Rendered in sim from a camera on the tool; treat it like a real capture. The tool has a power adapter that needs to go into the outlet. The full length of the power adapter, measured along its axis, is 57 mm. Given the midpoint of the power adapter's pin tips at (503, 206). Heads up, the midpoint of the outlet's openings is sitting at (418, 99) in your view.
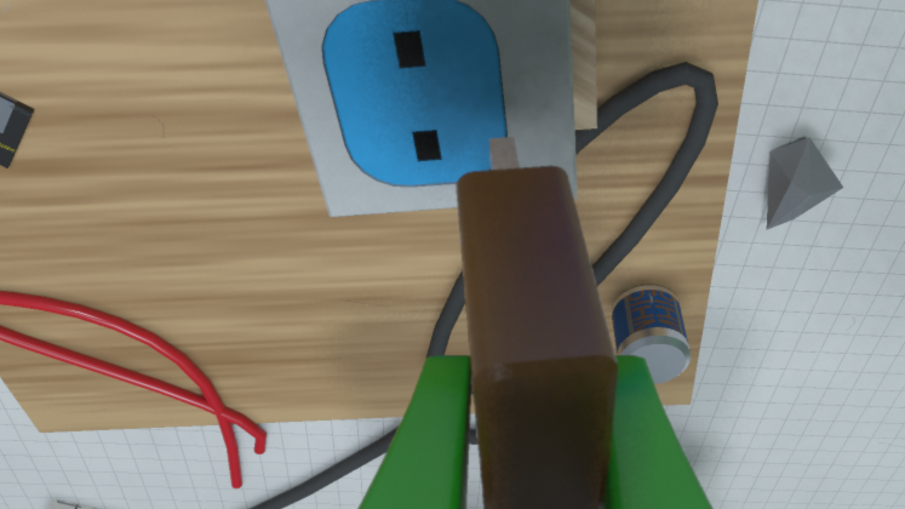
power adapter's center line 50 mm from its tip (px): (539, 434)
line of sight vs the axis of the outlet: 31 degrees
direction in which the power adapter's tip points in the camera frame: [-0.12, -0.68, 0.72]
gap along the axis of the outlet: 35 mm
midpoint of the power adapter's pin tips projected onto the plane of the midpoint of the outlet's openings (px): (501, 100)
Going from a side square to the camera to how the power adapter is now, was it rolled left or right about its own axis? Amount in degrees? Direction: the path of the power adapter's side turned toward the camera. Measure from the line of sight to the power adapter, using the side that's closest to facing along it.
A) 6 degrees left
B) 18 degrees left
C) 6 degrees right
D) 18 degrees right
C
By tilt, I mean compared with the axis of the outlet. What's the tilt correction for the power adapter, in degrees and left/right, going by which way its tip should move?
5° right
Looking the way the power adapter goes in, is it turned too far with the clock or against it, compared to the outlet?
With it
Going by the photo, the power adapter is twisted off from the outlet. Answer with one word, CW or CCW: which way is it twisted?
CW
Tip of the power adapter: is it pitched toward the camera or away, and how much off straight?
Away, 2°
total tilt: 5 degrees
